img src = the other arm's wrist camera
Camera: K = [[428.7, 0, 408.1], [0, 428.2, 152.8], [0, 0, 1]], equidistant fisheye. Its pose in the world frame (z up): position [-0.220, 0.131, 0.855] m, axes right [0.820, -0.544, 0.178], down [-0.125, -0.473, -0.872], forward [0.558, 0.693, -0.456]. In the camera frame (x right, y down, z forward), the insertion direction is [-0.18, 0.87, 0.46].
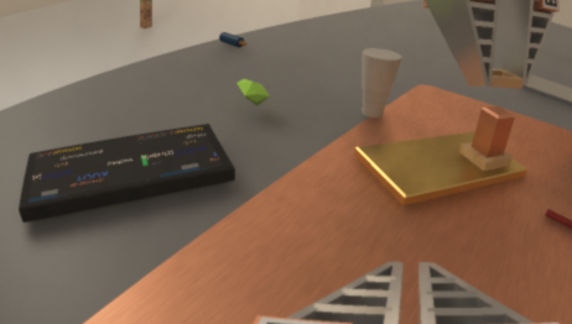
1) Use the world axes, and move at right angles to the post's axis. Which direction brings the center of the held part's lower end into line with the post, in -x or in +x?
-x
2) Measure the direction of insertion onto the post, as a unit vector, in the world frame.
[0.00, 0.00, -1.00]
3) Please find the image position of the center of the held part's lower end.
(496, 82)
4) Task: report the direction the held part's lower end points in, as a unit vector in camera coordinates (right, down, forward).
[-0.12, 0.91, 0.39]
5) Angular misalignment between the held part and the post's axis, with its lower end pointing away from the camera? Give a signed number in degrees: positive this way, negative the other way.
-4
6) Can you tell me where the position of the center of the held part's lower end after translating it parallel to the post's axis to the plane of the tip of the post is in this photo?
(491, 100)
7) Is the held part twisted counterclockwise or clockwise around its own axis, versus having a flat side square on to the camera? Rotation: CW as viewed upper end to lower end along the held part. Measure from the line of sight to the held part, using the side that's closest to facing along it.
Counterclockwise
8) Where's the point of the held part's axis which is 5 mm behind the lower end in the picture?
(498, 74)
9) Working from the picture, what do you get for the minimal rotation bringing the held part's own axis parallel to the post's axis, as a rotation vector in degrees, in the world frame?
[6, 0, 0]
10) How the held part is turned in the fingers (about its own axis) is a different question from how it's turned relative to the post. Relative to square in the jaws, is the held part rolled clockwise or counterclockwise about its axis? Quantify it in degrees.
16 degrees clockwise
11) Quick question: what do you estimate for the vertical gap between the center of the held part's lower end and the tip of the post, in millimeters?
11
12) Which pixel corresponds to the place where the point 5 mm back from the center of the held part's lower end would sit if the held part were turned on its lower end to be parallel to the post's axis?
(498, 74)
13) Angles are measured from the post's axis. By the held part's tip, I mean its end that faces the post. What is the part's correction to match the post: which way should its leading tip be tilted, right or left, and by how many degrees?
Left, 4 degrees
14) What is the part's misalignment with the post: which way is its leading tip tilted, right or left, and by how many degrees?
Right, 4 degrees
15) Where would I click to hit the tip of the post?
(498, 110)
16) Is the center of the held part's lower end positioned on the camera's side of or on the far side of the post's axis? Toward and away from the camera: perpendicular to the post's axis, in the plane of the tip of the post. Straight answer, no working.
Far side
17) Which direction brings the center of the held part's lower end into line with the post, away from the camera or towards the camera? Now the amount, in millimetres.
15 mm towards
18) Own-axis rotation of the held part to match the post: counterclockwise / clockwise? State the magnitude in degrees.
16 degrees counterclockwise
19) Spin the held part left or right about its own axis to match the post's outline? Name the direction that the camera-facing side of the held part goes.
Right
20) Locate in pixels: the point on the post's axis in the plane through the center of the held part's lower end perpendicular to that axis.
(504, 91)
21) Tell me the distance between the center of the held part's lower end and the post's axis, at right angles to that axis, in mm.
16
